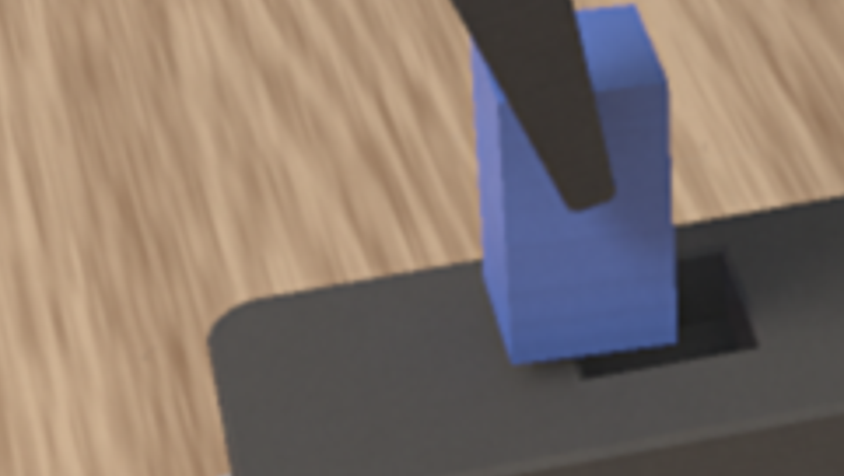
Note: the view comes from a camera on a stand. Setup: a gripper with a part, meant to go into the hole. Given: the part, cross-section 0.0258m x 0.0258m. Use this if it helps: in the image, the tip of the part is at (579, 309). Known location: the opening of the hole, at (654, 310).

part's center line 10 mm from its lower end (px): (576, 255)
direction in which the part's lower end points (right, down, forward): [0.00, 0.84, 0.55]
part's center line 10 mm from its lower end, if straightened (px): (573, 257)
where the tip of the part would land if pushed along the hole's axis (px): (580, 324)

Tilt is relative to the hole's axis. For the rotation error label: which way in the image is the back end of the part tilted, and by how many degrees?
Right, 3°

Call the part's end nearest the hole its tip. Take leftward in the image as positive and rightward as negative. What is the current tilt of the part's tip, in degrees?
3°

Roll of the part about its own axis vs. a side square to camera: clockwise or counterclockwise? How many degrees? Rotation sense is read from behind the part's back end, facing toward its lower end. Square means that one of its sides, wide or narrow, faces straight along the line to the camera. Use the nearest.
9° counterclockwise

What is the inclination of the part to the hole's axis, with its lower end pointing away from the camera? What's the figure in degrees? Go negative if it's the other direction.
-3

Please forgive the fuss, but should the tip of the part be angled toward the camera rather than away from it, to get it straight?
No

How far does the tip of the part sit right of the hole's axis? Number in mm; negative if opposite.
-12
